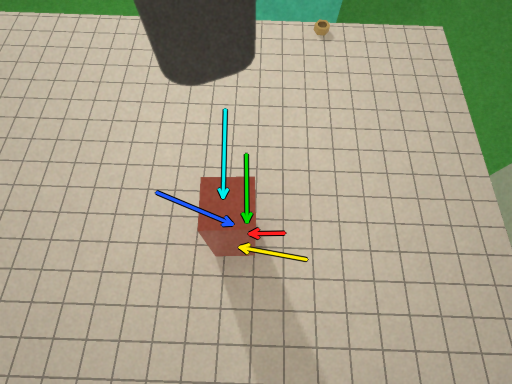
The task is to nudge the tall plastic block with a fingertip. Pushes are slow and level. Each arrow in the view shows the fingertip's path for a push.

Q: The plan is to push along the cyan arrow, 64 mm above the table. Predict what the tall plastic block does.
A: It starts to tip over.
